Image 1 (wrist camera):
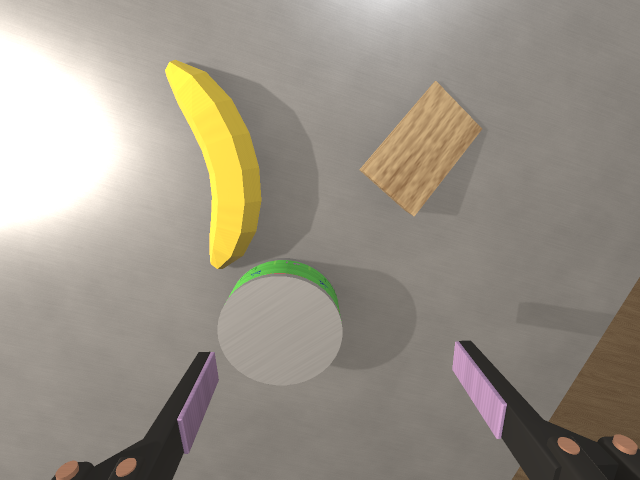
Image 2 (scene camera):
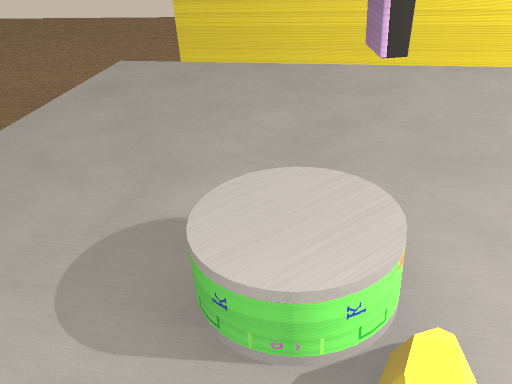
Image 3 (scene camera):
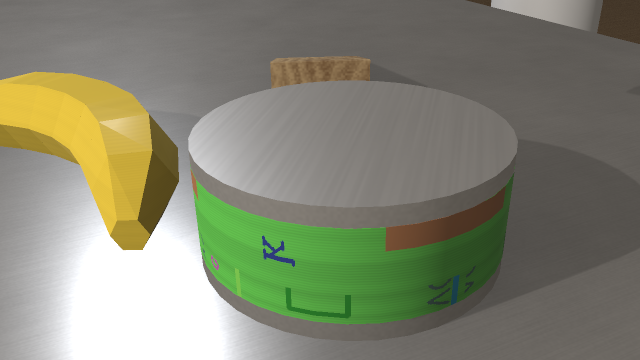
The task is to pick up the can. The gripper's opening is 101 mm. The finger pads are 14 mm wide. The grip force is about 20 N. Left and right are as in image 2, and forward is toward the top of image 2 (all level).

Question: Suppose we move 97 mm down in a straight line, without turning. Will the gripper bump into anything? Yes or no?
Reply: Yes
